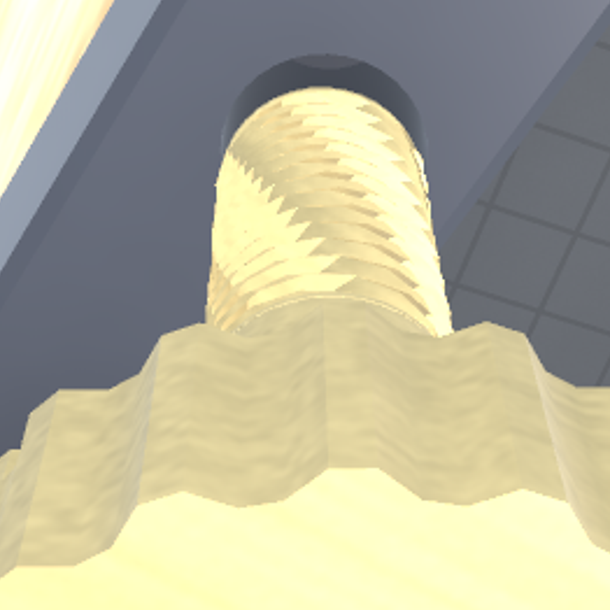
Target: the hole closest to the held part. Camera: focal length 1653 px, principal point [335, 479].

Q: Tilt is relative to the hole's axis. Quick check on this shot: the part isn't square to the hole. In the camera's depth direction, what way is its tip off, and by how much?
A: Away from the camera, 2°
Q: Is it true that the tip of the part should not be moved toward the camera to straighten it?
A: No
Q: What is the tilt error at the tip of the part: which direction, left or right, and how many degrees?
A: Left, 2°
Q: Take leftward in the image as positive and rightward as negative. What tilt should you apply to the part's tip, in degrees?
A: -2°
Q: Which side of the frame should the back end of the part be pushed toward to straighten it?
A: Left
